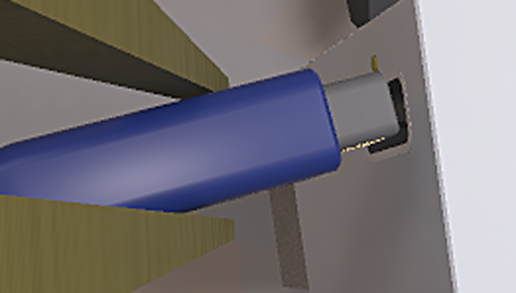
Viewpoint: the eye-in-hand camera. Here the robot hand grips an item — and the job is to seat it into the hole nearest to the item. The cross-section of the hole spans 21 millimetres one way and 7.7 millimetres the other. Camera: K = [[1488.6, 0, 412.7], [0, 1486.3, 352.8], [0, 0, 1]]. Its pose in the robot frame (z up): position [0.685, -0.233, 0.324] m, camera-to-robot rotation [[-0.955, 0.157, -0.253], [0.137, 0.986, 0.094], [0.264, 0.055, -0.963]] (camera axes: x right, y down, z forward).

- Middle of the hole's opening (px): [383, 117]
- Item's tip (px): [370, 110]
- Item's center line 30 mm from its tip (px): [111, 178]
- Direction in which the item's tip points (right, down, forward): [0.93, -0.28, 0.24]
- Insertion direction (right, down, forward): [0.95, -0.16, 0.25]
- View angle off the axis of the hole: 75.2°
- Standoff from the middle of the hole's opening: 5 mm
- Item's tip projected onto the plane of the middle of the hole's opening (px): [414, 105]
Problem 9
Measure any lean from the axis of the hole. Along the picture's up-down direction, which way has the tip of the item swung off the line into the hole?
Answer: Upward
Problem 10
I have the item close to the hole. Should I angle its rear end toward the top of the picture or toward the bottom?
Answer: Top
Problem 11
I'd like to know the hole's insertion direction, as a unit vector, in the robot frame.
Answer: [-1.00, 0.00, 0.00]
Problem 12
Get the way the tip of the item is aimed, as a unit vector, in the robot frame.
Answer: [-0.99, -0.13, 0.00]
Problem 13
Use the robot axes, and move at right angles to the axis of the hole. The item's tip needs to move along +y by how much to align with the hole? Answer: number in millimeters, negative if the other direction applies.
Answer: 0
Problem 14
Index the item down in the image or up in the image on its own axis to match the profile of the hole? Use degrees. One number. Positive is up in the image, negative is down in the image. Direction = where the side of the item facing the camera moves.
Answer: -0.2
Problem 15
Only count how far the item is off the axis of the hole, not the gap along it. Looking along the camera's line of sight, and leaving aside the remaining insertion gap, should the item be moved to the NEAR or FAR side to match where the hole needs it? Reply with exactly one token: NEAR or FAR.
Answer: FAR
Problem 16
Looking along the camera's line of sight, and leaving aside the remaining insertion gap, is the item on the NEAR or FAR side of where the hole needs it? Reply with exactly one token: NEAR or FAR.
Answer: NEAR
